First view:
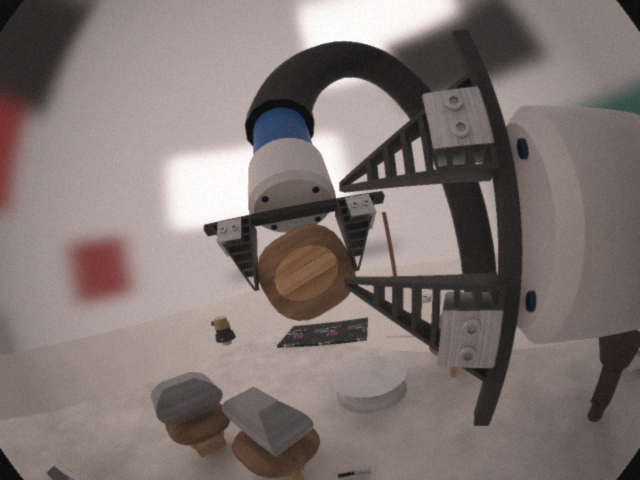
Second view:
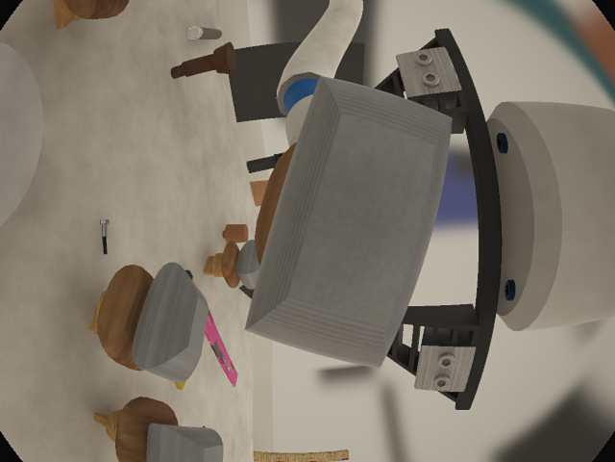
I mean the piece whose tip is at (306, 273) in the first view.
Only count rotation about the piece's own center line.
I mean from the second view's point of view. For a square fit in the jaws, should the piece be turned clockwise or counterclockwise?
Counterclockwise
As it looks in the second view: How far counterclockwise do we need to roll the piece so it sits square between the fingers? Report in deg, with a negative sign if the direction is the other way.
20
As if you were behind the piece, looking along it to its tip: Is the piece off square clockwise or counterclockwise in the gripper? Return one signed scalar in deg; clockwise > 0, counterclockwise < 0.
20
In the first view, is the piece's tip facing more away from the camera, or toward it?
Toward
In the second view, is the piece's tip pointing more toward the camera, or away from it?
Away
